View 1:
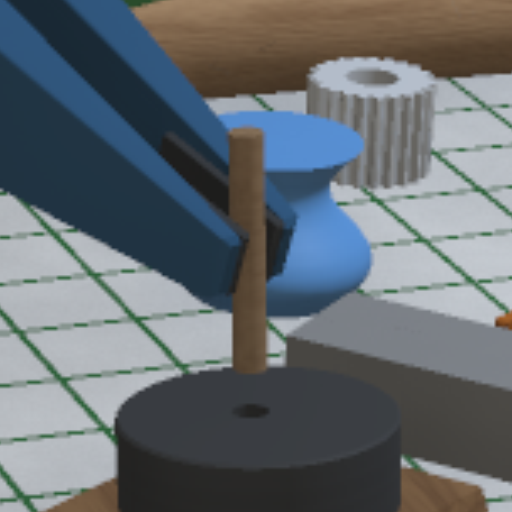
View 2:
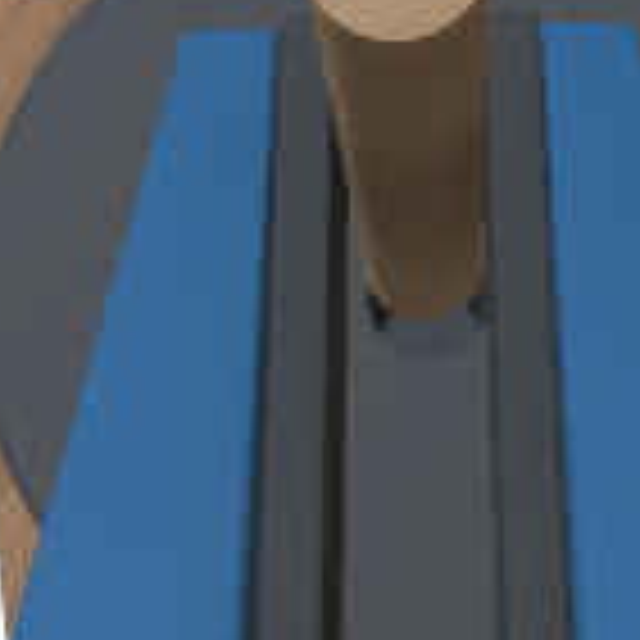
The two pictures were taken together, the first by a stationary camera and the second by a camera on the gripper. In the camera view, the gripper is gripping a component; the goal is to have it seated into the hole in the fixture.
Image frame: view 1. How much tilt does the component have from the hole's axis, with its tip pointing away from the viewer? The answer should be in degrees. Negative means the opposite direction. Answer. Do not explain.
0
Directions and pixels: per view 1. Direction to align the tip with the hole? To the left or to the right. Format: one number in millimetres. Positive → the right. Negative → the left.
-0.1
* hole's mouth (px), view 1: (250, 411)
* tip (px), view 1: (250, 368)
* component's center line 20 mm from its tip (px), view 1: (248, 250)
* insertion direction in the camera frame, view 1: [0.02, 0.88, 0.48]
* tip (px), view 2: (424, 263)
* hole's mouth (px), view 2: (429, 300)
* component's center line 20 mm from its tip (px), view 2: (413, 140)
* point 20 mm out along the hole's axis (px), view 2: (420, 192)
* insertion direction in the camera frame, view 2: [0.01, 0.26, 0.97]
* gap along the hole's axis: 7.5 mm
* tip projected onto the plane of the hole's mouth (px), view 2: (427, 299)
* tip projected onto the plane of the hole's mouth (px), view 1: (251, 411)
